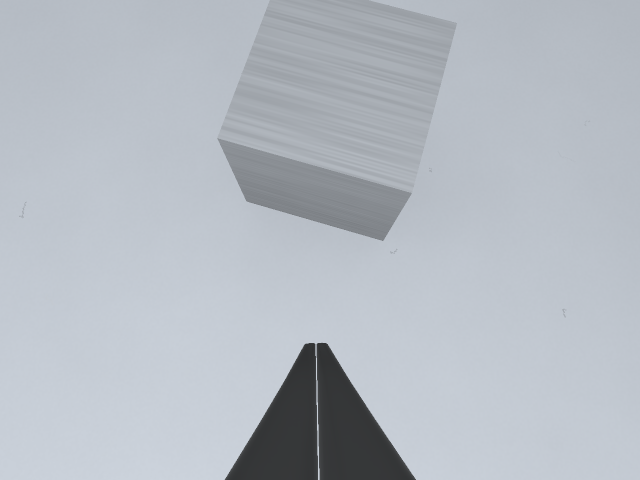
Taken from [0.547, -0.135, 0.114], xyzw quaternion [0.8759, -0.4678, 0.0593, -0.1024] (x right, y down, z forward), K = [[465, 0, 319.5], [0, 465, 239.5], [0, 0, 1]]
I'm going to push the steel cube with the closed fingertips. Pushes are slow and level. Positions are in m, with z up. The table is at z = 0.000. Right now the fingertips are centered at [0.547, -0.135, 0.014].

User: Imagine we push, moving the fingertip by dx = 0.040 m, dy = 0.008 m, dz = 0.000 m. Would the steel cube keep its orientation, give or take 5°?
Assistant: No.
